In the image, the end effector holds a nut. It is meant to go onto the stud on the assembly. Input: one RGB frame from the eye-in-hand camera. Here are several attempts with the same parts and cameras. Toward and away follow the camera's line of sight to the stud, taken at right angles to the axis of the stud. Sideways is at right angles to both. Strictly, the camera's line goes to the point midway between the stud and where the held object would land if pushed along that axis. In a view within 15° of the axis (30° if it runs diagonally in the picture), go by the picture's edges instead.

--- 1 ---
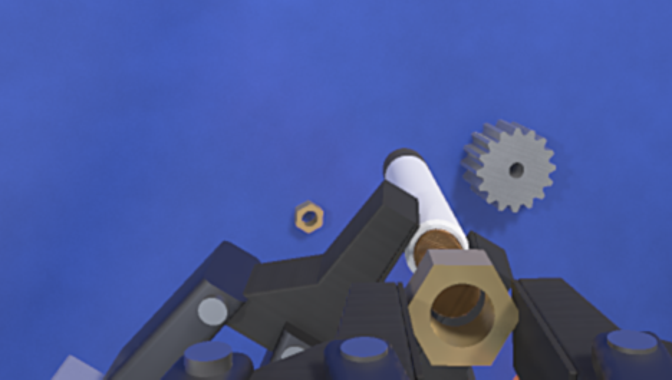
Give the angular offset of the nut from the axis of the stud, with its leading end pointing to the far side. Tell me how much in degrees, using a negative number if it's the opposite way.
0
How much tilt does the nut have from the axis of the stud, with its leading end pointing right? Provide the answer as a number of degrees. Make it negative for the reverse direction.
0
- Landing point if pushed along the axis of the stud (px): (452, 290)

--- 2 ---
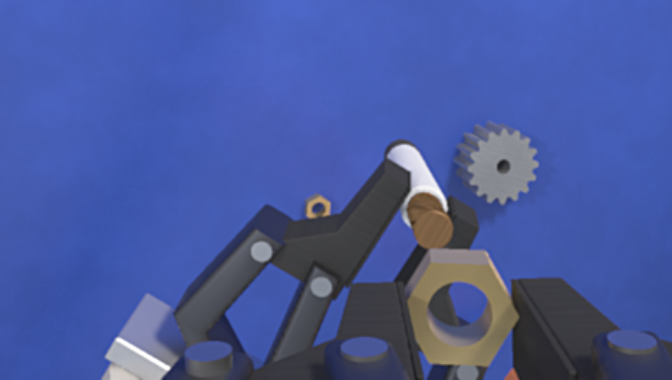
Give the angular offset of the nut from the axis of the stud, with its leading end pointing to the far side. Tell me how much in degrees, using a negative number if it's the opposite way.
3
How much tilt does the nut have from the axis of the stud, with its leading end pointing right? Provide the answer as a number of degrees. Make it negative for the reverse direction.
4
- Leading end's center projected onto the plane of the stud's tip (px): (420, 207)

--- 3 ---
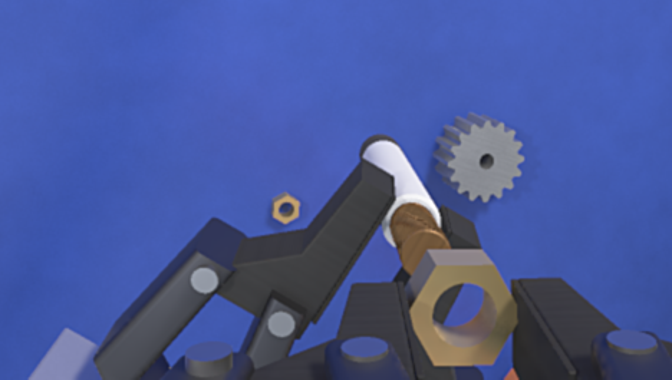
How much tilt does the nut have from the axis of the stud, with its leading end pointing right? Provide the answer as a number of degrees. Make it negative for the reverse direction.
-2
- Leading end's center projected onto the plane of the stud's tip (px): (437, 264)

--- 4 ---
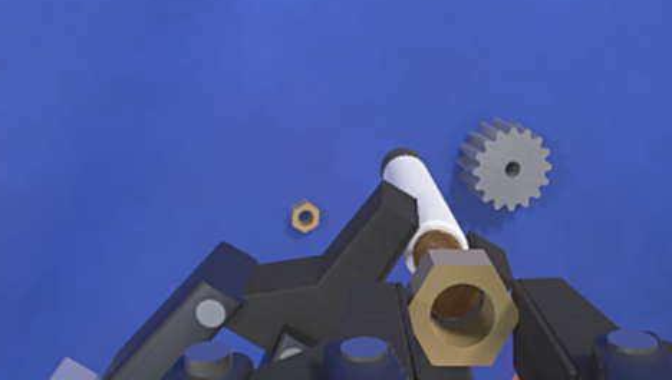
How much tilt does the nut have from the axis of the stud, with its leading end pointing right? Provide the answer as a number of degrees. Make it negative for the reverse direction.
0
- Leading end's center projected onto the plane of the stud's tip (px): (452, 292)

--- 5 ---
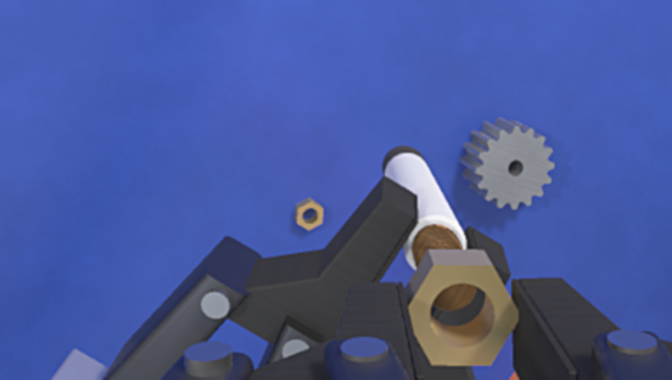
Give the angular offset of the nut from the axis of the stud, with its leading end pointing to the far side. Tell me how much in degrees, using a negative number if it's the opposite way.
0
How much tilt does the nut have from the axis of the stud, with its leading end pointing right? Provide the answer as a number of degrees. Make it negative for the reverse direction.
0
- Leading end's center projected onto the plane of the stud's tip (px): (450, 284)

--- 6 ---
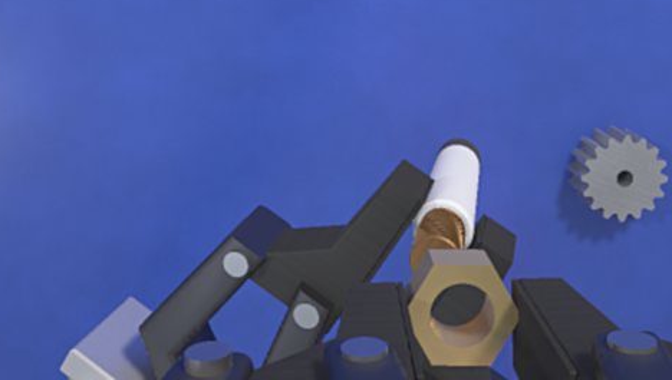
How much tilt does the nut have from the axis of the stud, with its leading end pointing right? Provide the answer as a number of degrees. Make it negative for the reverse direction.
-11
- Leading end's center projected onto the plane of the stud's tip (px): (457, 272)

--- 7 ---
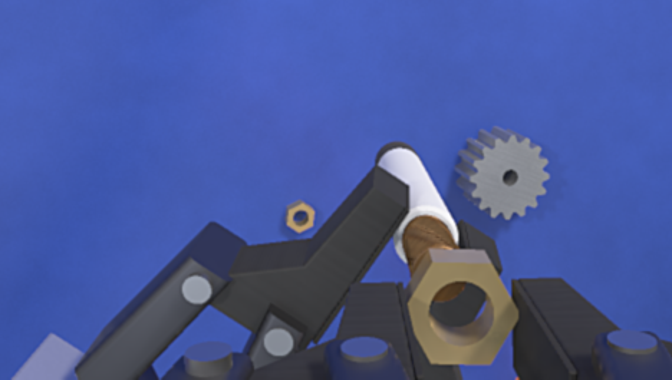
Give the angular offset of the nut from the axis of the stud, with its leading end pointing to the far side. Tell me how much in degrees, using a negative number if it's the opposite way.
2
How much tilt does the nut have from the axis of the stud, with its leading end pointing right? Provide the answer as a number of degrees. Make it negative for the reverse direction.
1
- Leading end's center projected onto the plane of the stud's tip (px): (455, 295)

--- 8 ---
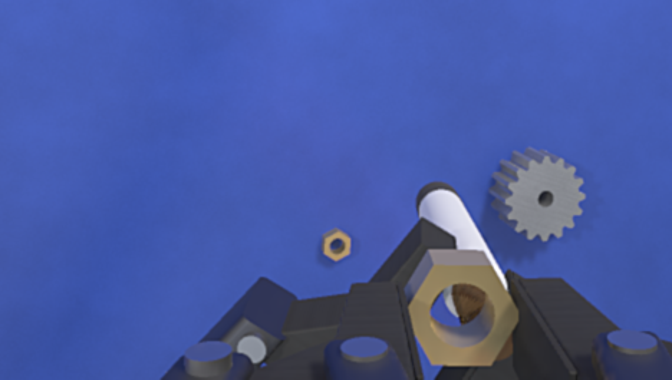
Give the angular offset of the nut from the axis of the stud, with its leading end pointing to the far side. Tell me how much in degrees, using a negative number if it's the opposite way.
-2
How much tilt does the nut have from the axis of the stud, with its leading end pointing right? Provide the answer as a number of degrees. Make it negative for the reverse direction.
-1
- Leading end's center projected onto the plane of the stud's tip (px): (453, 291)
